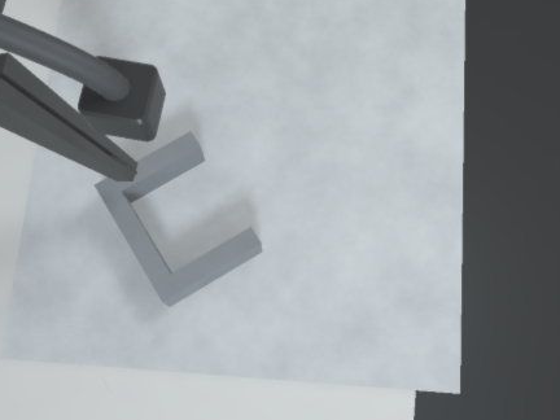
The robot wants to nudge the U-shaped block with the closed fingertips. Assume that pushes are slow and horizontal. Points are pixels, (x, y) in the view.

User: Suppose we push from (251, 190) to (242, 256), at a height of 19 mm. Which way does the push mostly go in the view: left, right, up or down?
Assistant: down

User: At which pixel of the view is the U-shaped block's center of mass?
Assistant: (168, 226)

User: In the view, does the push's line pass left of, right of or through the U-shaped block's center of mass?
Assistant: Right of it

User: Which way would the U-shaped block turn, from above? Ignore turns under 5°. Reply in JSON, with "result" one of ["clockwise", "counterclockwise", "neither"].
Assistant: {"result": "clockwise"}
